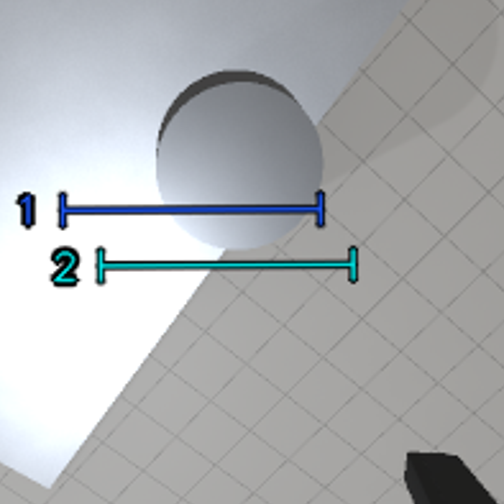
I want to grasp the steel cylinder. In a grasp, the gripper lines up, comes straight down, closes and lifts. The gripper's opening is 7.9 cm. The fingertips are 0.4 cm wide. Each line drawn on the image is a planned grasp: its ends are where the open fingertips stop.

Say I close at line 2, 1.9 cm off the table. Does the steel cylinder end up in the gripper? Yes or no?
No
